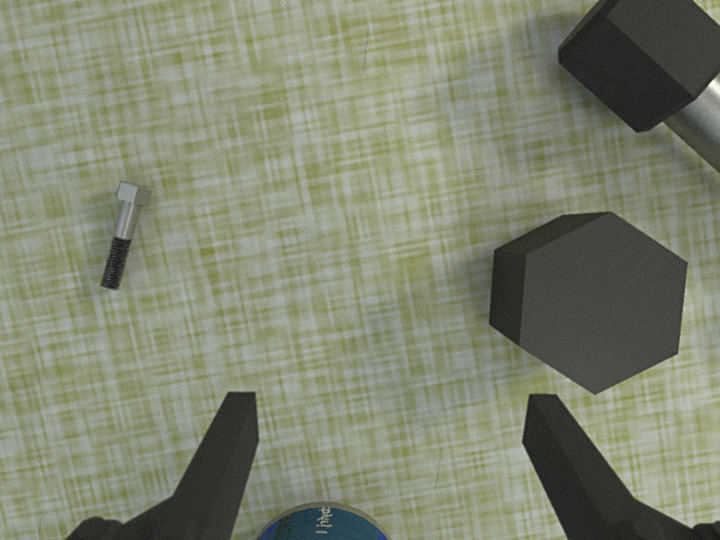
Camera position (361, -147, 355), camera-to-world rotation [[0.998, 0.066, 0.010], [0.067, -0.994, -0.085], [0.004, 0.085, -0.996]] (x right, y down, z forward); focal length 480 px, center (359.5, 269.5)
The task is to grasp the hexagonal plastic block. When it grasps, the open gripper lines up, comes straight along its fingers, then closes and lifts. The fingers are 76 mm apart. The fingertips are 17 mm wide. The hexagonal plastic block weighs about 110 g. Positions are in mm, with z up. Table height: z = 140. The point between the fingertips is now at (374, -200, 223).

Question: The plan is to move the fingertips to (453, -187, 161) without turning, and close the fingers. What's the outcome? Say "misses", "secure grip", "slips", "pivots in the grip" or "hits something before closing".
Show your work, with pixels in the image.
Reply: Open fingertips: (483, 338) and (667, 340)
Their height above the table: 21 mm
Way in: clear.
The fingers overlap it by 23 mm from their tips.
Width at the pads: 58 mm
Once gripped, the pads press on it head-on.
Weight: about 110 g
Center of mass: (577, 296)
The pads can hold that.
Answer: secure grip

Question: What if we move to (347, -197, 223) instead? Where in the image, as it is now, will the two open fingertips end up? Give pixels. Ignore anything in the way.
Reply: (162, 399) and (431, 401)

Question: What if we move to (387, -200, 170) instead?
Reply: (318, 366) and (511, 368)

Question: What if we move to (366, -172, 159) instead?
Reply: (274, 289) and (458, 291)
